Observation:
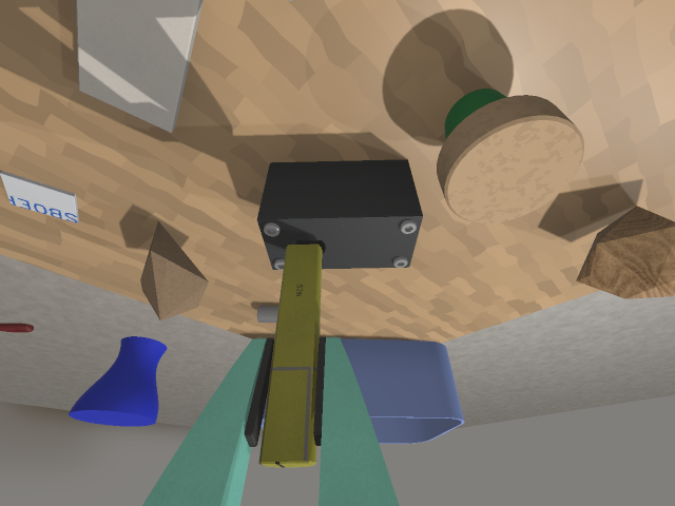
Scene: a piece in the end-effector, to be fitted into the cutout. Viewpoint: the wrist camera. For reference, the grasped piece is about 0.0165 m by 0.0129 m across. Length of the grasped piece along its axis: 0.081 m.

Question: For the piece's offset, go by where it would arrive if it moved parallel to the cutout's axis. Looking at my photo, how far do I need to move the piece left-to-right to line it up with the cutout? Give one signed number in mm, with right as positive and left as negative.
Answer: +1.7 mm
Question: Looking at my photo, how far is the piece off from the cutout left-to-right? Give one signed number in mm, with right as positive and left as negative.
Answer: -1.7 mm
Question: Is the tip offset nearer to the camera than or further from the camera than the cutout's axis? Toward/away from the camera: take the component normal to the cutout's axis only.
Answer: Nearer
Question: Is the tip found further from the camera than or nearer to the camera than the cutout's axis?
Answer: Nearer
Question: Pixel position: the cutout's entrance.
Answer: (308, 247)
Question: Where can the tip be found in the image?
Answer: (304, 250)
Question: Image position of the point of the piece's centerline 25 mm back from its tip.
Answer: (300, 297)
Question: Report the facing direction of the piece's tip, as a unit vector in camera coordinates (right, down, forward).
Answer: [-0.01, -0.77, 0.63]
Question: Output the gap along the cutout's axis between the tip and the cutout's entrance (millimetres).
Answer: 4.0 mm
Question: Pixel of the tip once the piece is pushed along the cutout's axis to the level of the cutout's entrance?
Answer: (304, 243)
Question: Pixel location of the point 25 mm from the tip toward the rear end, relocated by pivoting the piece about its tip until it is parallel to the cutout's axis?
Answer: (300, 297)
